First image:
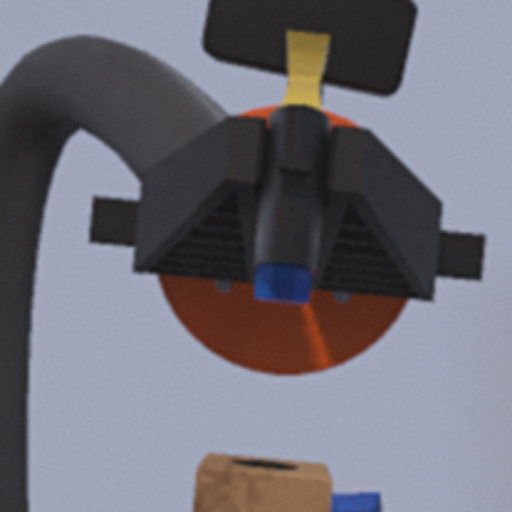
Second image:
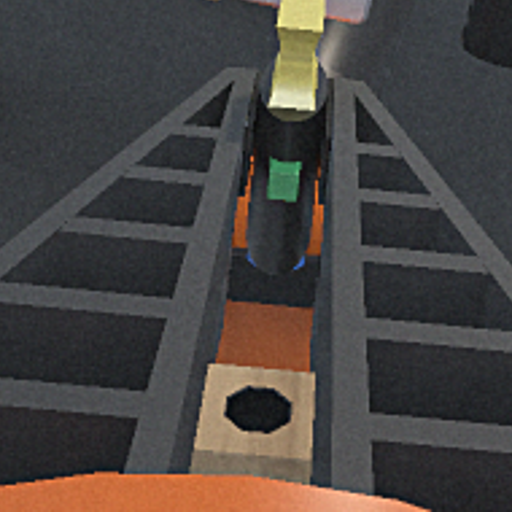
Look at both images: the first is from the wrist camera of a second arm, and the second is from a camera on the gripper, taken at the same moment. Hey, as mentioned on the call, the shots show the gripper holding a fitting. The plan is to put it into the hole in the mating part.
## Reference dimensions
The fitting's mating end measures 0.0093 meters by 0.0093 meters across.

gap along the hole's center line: 27.8 mm
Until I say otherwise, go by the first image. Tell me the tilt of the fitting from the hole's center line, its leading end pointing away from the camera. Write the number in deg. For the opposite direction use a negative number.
0
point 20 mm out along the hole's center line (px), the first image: (277, 347)
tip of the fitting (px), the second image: (275, 257)
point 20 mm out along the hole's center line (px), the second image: (270, 302)
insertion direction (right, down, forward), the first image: [-0.10, 1.00, 0.00]
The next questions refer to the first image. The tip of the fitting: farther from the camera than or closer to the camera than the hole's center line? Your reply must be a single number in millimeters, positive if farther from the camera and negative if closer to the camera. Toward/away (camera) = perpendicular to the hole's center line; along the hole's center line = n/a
-0.7
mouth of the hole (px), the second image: (258, 409)
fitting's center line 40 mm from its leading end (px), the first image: (305, 66)
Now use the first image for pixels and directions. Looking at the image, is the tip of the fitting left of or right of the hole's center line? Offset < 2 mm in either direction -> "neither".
neither
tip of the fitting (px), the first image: (281, 301)
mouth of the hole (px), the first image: (265, 464)
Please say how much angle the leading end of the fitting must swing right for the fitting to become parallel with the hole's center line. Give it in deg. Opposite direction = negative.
0
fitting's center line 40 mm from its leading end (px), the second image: (300, 25)
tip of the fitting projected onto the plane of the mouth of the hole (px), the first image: (265, 464)
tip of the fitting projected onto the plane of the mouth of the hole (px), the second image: (259, 406)
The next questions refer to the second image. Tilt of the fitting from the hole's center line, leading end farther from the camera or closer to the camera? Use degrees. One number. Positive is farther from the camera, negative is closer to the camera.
0
